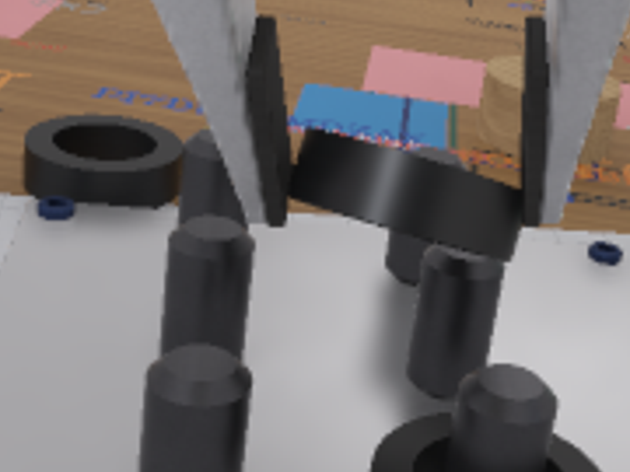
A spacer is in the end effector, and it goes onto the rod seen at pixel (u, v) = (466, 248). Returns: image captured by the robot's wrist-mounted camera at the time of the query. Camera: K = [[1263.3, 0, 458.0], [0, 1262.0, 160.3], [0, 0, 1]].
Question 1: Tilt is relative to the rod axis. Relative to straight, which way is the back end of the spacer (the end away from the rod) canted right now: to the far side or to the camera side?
Far side
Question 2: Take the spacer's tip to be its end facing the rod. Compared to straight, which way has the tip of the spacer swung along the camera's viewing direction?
Toward the camera
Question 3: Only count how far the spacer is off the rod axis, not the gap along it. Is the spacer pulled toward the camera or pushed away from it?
pulled
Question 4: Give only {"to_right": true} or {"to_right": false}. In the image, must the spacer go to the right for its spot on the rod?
{"to_right": true}
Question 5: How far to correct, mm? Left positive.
-9.6 mm
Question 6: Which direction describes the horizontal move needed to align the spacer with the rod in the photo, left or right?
Right
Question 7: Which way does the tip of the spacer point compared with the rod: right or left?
Left
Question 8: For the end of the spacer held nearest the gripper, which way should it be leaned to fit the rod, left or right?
left
